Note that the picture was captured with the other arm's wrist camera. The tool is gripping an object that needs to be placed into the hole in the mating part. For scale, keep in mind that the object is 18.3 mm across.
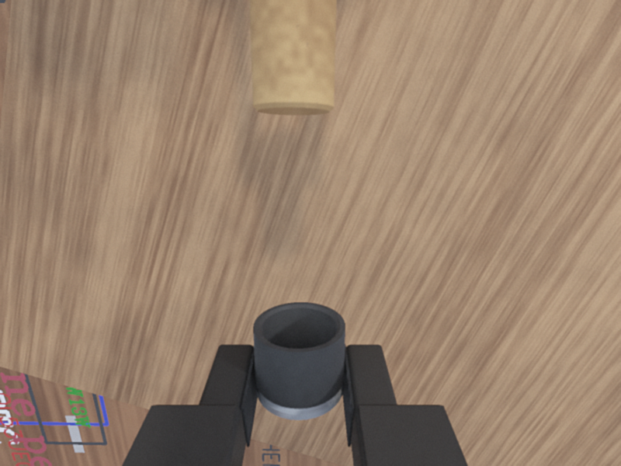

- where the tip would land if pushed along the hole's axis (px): (296, 343)
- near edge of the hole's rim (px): (299, 346)
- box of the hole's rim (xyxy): [261, 305, 337, 346]
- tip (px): (293, 111)
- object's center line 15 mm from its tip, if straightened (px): (292, 37)
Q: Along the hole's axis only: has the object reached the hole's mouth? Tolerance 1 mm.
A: no
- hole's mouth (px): (299, 323)
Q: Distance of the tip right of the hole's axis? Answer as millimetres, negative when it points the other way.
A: -0.9
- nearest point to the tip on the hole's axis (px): (297, 116)
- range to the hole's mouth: 10.2 cm
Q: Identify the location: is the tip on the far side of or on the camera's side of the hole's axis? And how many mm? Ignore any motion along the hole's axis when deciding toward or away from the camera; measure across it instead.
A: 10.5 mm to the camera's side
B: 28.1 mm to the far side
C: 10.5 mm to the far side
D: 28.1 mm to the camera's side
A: A
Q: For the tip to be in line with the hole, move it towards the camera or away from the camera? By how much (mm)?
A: 10.5 mm away
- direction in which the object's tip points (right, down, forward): [-0.01, 0.97, 0.26]
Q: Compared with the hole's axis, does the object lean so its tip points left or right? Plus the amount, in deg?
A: 0 degrees
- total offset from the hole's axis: 10.5 mm
